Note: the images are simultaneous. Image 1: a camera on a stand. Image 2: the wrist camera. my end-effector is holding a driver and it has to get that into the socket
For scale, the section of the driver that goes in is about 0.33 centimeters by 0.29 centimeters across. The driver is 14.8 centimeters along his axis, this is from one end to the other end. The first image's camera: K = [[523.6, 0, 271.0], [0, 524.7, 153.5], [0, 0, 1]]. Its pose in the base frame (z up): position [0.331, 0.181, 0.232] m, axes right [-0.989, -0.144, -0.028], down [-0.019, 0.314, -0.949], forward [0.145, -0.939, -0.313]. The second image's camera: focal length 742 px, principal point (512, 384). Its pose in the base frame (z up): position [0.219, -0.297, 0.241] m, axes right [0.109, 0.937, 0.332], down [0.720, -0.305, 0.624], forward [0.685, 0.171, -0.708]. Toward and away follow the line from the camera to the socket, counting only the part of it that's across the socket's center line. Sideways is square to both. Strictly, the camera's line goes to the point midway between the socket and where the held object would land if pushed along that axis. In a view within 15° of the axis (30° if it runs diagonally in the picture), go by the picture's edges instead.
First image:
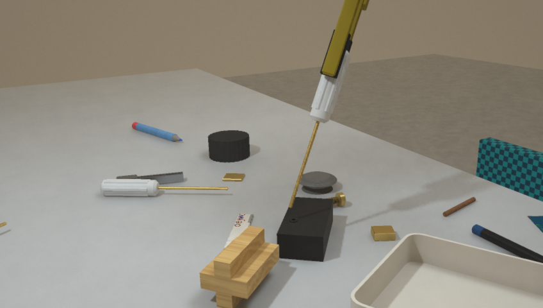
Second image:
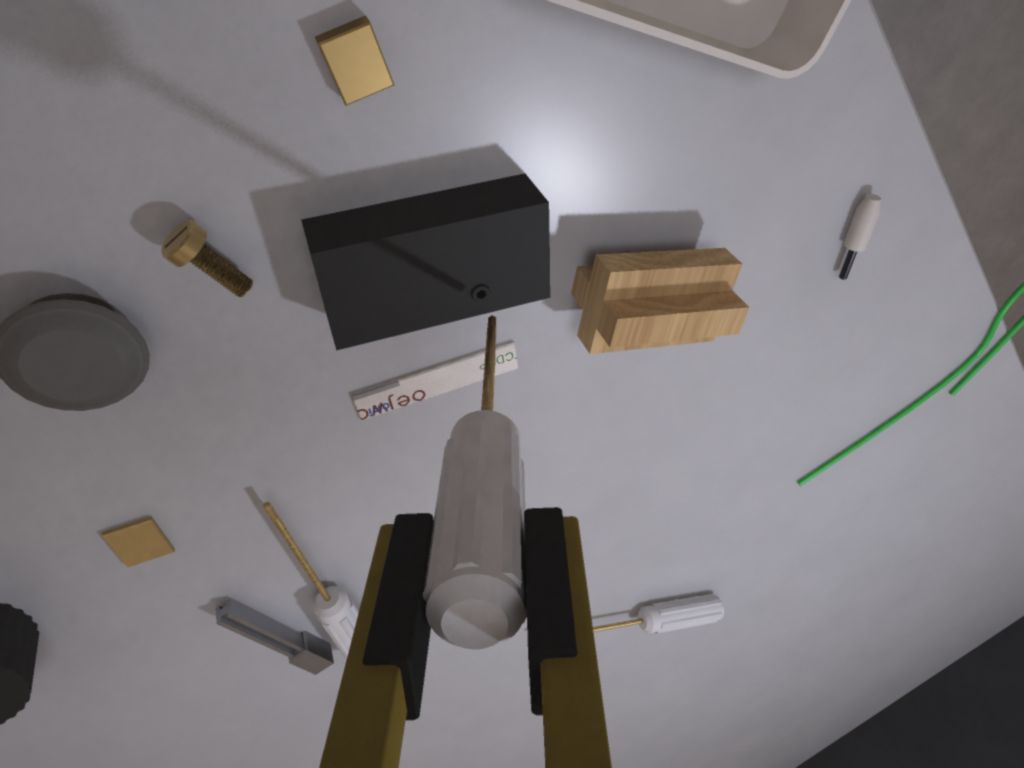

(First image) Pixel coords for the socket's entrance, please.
(293, 219)
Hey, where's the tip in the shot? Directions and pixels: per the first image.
(290, 207)
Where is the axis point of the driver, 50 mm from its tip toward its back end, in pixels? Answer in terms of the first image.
(307, 154)
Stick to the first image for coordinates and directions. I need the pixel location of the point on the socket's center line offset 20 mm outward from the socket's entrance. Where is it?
(293, 199)
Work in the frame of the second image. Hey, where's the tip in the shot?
(492, 319)
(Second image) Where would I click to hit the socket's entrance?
(481, 294)
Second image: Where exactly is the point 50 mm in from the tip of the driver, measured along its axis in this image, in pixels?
(488, 380)
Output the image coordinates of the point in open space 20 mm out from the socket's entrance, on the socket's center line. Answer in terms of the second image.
(499, 325)
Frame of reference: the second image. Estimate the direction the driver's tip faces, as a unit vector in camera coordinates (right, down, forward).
[0.00, -0.44, 0.90]
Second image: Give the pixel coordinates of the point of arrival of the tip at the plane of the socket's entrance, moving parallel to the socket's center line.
(482, 301)
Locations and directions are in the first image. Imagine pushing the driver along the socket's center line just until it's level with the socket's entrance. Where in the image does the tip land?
(290, 219)
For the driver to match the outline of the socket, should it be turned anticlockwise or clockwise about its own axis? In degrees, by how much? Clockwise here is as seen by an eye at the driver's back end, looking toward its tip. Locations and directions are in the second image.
Unclear from this view: somewhere between 23.0° clockwise and 9.0° anticlockwise. I'd look again from closer, or from another side.
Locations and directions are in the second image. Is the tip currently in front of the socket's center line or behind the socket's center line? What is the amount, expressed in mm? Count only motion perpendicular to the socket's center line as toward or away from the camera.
Behind, 2.8 mm
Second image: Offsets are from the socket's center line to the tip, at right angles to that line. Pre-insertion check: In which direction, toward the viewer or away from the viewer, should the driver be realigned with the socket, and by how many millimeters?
Toward the viewer, 2.8 mm
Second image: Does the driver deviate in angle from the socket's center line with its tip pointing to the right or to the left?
Right
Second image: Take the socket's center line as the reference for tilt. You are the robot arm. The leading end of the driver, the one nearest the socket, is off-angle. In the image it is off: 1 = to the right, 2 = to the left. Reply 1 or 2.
1
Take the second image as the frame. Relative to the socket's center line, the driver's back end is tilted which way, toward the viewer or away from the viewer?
Toward
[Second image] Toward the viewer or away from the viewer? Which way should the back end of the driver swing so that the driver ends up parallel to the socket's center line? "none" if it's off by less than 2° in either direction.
Away
